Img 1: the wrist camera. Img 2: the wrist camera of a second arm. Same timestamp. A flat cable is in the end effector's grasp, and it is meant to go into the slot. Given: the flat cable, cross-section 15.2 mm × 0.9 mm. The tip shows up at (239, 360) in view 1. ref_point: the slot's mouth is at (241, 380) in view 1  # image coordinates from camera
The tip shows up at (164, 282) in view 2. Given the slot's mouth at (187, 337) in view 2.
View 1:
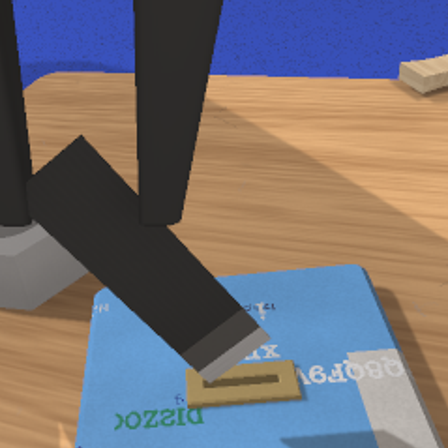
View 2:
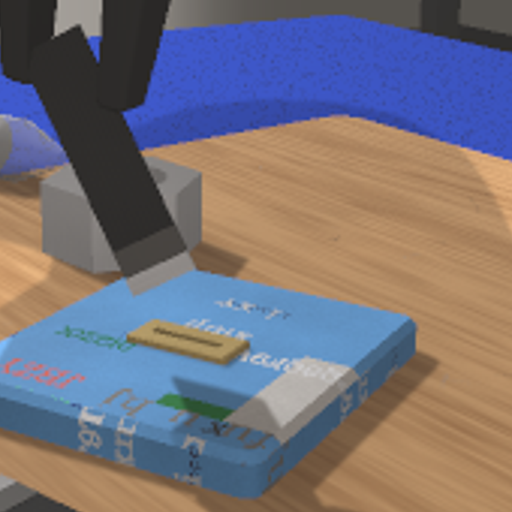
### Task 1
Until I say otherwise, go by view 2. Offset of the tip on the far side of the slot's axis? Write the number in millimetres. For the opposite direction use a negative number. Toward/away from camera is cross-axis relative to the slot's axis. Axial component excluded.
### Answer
-6.1

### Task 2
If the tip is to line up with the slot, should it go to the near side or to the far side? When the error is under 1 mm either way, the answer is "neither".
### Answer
far side

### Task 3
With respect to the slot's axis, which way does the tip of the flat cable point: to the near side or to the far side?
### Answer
near side

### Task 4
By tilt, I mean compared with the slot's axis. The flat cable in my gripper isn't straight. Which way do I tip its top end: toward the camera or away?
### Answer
Toward the camera.

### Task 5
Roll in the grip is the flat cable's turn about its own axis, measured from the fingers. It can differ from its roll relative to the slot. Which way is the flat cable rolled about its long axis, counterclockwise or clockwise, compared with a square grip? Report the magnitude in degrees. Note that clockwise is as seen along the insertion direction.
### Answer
13° counterclockwise

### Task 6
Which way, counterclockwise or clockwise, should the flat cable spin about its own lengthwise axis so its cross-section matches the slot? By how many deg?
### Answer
13° clockwise

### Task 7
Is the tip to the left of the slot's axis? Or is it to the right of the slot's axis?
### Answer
left

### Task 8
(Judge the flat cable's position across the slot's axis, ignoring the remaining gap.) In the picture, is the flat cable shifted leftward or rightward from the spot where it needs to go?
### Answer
It's shifted leftward.
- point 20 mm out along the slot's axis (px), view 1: (236, 313)
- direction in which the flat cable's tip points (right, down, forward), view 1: [0.61, 0.65, 0.45]
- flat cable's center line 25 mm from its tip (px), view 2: (112, 172)
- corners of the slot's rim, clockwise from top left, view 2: (152, 331), (158, 327), (223, 343), (217, 346)
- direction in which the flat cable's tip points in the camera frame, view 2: [0.43, 0.90, 0.01]
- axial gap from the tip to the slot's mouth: 14.9 mm
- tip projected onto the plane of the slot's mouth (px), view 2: (165, 349)
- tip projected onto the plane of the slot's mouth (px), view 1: (242, 408)
